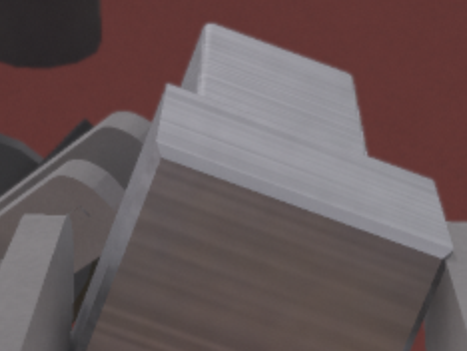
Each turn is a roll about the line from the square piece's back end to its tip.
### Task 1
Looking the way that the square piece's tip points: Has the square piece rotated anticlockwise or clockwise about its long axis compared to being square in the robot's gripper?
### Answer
clockwise
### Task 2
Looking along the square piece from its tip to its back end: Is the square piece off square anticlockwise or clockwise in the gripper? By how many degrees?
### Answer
20° anticlockwise
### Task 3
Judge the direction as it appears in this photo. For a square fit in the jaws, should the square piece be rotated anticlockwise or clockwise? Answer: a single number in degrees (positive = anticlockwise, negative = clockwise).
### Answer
20
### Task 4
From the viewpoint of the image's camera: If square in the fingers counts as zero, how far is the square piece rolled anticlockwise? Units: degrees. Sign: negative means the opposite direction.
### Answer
-20
